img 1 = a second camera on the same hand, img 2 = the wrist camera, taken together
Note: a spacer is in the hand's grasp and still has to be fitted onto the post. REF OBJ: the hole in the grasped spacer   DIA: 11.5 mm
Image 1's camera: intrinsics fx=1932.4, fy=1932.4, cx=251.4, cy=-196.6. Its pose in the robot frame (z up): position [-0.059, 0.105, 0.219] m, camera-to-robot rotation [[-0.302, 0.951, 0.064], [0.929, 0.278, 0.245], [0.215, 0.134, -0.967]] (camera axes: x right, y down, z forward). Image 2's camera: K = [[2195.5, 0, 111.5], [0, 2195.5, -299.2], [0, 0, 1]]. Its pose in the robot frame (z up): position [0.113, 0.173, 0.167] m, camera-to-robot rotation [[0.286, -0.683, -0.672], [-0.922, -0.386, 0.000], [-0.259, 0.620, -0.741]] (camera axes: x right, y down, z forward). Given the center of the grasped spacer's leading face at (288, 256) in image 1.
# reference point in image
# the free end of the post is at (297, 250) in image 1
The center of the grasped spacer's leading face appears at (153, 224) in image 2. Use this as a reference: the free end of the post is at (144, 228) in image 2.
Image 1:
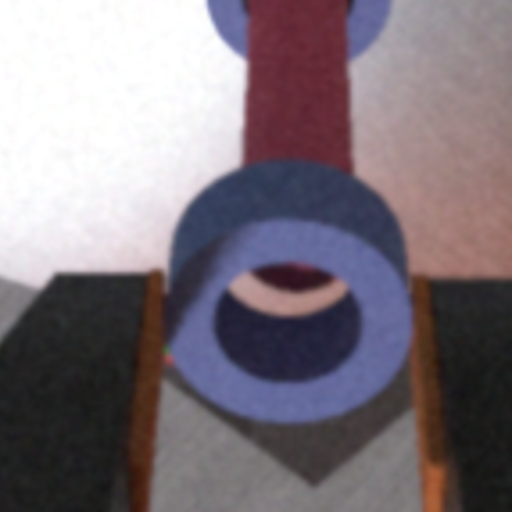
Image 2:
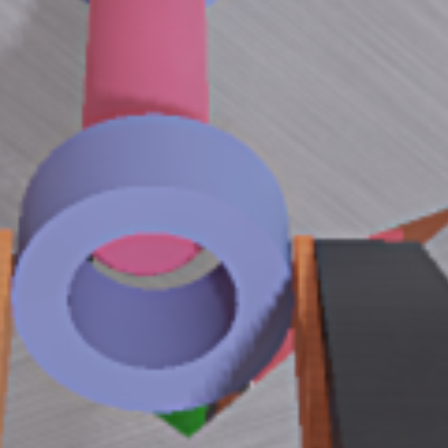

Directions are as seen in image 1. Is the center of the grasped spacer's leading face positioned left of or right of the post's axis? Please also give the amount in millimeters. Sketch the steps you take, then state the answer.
Leading end at (288, 256), post at (297, 250)
Gap along the axis ≈ 0.2 mm
Pushed straight on, it lands at (288, 255)
Its miss has a component of 8.6 px left
Scale that way ≈ 12.47 px/mm
Offset = 8.6 / 12.47 = 0.7 mm
=> 0.7 mm left
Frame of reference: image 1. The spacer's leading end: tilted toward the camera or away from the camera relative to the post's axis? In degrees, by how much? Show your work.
If it were straight, the spacer would be seen about 37° from end-on
It's seen about 37° from end-on
Its rear end leans 37 - 37 = 0°
=> 0°
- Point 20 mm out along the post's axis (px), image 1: (296, 422)
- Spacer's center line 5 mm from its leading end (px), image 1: (288, 296)
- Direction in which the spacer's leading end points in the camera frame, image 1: [0.02, -0.40, 0.92]
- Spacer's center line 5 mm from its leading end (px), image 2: (153, 269)
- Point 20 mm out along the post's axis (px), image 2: (140, 429)
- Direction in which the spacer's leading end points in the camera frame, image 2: [0.03, -0.41, 0.91]
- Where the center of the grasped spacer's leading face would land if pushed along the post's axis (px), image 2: (153, 222)
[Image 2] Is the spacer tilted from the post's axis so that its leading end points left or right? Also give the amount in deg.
0°
